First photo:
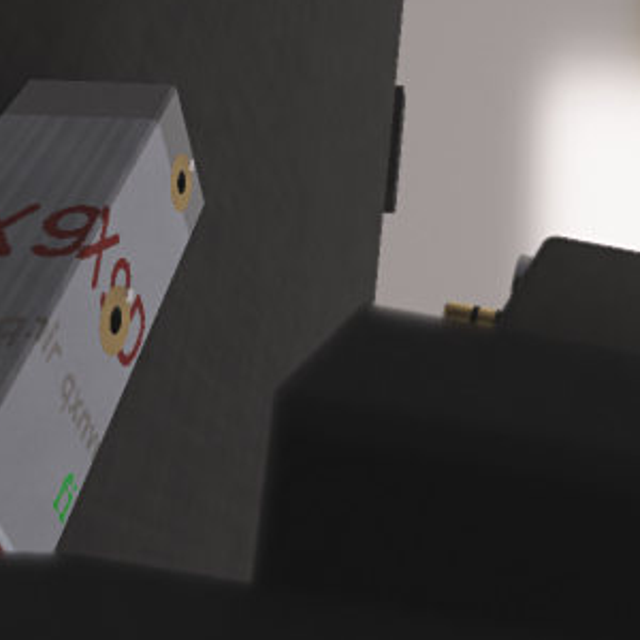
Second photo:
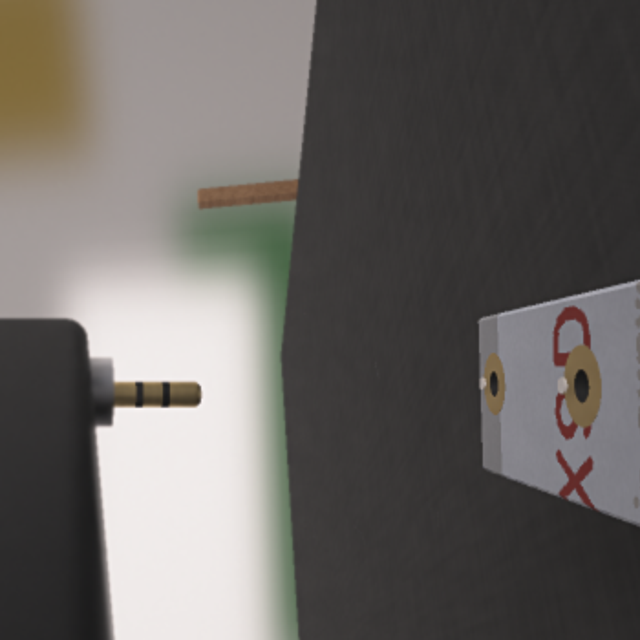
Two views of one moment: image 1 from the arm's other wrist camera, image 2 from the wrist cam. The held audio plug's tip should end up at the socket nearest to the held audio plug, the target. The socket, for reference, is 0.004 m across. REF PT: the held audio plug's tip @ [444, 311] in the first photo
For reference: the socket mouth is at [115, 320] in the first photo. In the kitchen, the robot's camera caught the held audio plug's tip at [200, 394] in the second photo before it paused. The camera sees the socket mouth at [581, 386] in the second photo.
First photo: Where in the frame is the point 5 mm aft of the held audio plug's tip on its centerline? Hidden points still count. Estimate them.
[477, 317]
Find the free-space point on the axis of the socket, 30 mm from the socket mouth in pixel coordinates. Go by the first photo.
[342, 318]
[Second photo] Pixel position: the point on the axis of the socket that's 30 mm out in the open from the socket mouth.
[313, 395]
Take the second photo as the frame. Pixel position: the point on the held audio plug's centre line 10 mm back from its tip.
[124, 394]
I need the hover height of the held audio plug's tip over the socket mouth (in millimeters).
44 mm
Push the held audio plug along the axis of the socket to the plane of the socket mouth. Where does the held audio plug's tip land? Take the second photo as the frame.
[575, 380]
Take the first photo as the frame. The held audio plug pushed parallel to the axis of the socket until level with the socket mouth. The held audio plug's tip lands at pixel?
[120, 314]
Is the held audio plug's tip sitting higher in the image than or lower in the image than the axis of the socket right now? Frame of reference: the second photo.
higher
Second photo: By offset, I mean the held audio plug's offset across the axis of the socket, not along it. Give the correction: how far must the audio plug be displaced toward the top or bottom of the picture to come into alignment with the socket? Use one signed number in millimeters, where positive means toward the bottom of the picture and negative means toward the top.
+1 mm
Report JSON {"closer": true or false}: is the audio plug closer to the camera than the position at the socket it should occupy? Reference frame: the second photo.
{"closer": false}
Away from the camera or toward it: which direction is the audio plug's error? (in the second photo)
Away from the camera.
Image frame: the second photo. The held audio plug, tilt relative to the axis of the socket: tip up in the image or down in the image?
down
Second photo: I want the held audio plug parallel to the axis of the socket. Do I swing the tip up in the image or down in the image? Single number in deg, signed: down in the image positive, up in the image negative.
-2.1
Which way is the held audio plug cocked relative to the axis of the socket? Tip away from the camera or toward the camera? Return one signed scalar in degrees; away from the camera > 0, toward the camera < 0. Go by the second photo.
12.8
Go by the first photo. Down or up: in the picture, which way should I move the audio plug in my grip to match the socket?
down
